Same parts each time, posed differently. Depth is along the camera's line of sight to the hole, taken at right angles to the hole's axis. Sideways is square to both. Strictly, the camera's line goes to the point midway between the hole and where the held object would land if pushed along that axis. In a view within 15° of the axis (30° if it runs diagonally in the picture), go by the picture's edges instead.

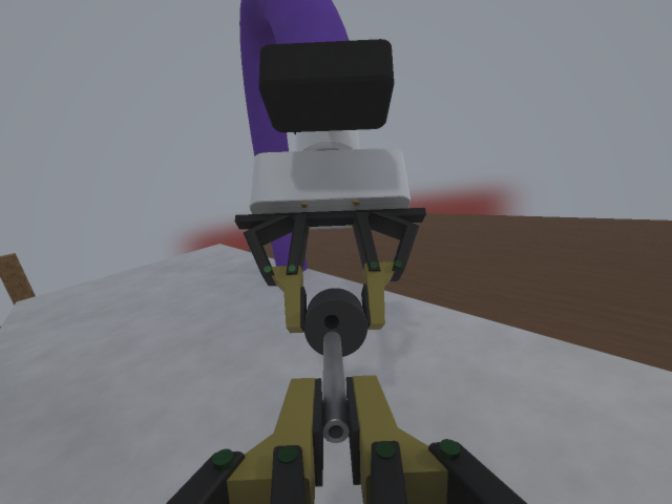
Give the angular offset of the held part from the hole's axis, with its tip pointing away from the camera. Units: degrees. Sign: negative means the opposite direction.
0
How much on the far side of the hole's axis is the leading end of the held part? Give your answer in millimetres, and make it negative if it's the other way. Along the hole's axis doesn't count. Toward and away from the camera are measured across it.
0.0
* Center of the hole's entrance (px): (331, 322)
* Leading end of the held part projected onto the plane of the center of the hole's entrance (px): (331, 322)

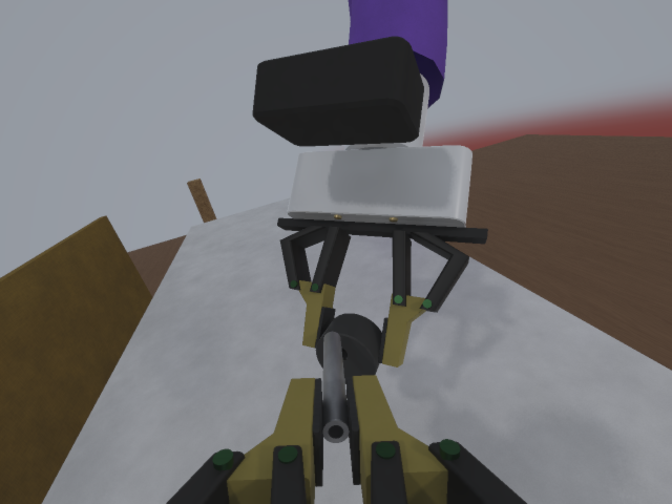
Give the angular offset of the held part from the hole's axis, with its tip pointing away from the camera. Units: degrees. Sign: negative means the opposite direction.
23
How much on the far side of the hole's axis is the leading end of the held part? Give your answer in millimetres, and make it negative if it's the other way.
-16.9
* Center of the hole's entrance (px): (340, 353)
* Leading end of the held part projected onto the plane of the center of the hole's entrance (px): (340, 326)

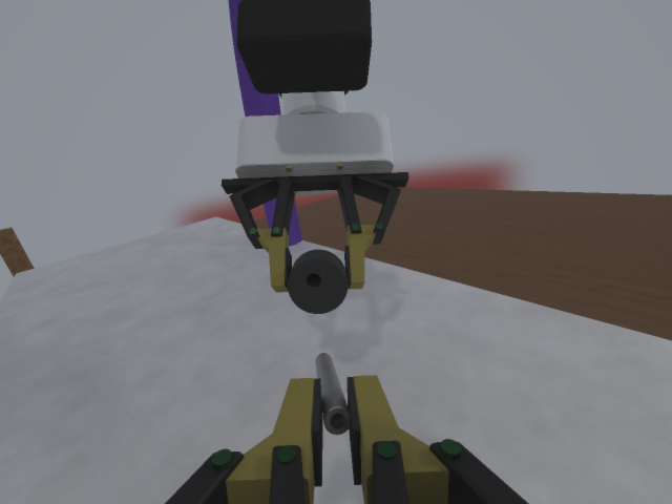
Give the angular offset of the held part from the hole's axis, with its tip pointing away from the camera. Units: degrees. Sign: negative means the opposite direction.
18
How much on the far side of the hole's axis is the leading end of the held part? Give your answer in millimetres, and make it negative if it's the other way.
28.3
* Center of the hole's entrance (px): (313, 280)
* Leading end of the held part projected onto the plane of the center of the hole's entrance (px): (323, 323)

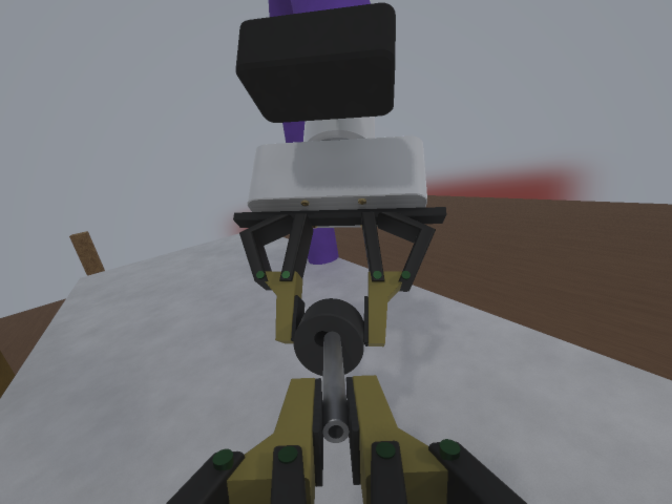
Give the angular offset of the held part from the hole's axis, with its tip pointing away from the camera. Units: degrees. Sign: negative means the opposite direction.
5
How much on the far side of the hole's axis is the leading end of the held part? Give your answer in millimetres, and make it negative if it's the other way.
-1.8
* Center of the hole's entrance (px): (322, 339)
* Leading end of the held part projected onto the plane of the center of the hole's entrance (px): (332, 338)

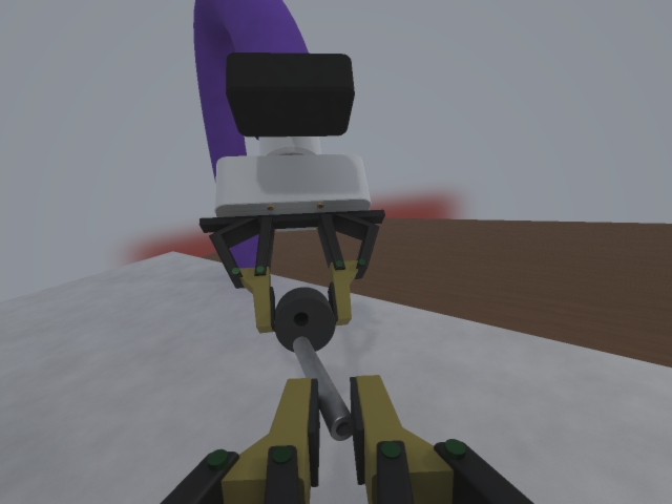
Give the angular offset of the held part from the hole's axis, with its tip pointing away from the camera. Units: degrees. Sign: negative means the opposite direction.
0
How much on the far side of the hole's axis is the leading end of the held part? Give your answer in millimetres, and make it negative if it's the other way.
0.9
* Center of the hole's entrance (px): (301, 319)
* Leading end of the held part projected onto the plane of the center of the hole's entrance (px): (298, 321)

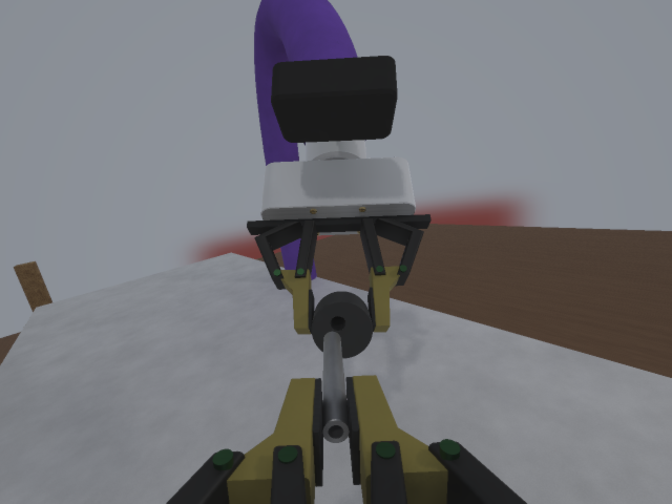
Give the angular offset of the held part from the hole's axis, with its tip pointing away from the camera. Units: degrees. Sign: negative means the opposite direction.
-2
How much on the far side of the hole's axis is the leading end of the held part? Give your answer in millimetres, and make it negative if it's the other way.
-2.3
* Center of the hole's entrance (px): (337, 323)
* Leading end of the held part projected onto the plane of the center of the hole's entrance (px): (332, 319)

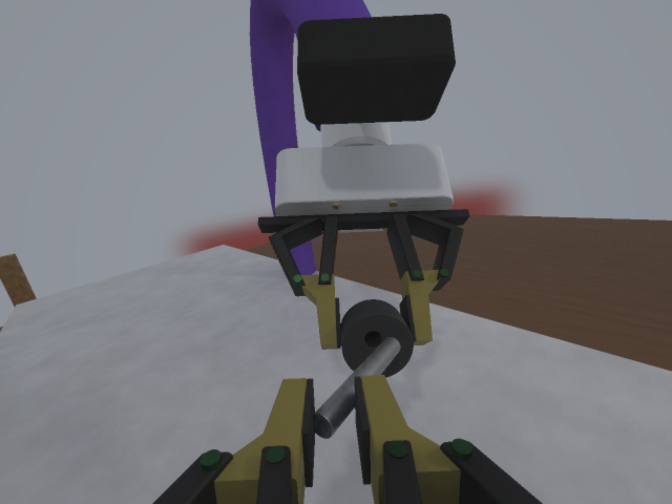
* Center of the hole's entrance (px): (373, 339)
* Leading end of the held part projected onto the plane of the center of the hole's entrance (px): (389, 338)

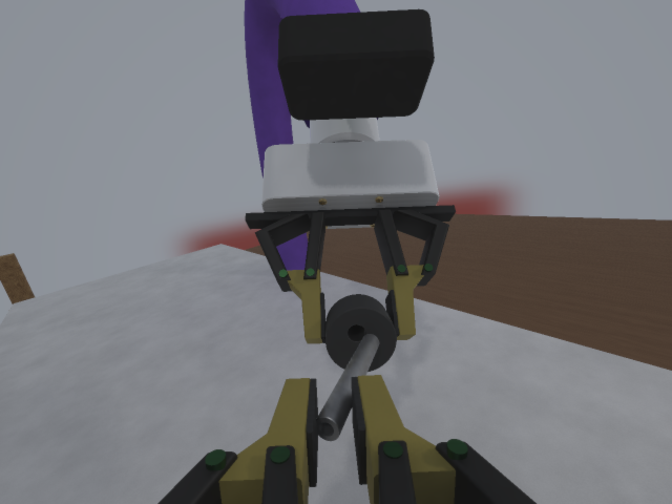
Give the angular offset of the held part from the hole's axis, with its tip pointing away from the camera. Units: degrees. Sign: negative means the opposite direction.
6
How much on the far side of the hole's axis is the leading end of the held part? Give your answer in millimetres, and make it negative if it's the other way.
4.1
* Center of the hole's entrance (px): (356, 333)
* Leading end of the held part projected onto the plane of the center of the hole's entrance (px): (369, 338)
